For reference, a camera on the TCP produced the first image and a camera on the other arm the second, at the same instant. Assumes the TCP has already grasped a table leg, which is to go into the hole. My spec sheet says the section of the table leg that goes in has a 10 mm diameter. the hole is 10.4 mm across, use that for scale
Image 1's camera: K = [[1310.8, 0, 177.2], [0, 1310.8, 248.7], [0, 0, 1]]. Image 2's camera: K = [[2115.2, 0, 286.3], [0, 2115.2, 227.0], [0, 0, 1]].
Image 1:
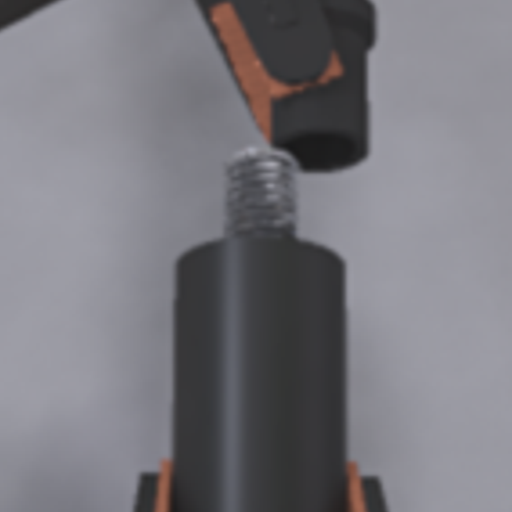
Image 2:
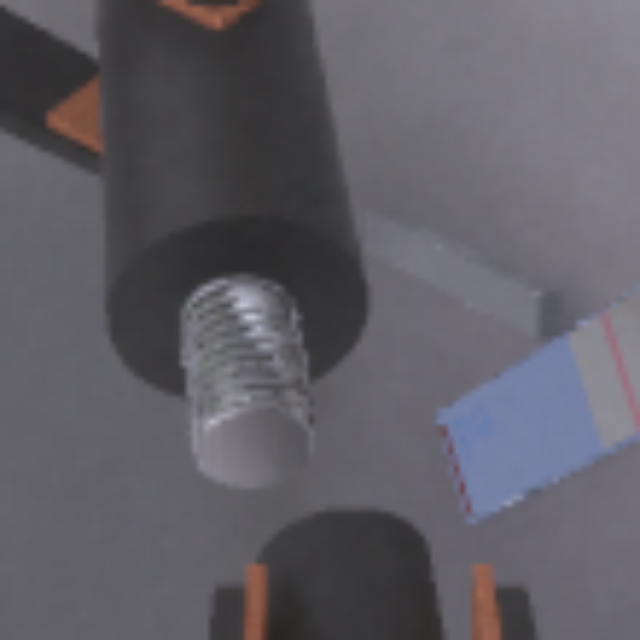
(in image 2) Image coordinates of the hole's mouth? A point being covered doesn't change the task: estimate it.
(342, 564)

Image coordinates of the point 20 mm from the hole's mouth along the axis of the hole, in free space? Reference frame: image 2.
(315, 382)

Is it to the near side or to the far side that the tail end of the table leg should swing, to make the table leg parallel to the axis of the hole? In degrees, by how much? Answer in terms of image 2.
0 degrees

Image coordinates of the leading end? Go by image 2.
(254, 450)

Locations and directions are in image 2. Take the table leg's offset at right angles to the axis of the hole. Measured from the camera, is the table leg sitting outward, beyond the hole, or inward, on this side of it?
Inward

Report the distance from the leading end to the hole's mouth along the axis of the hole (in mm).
5.3

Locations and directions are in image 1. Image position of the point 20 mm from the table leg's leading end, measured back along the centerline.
(260, 304)

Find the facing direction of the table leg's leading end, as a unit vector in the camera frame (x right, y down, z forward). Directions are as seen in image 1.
[0.03, -0.92, 0.39]

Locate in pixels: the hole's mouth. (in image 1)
(320, 151)

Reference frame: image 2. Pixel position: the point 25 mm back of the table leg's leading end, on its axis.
(229, 234)

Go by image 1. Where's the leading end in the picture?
(261, 164)

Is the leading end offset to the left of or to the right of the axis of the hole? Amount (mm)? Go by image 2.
5.7 mm left

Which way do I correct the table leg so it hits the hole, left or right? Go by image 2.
right

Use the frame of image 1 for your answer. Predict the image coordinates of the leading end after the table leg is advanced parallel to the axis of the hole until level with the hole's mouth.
(261, 128)

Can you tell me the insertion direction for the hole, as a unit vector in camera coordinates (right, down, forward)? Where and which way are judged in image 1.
[0.02, -0.92, 0.38]

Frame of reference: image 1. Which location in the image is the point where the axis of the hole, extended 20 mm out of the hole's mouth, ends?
(322, 285)

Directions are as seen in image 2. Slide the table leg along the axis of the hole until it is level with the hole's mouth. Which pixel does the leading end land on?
(260, 501)

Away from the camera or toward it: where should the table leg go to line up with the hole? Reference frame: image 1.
Away from it
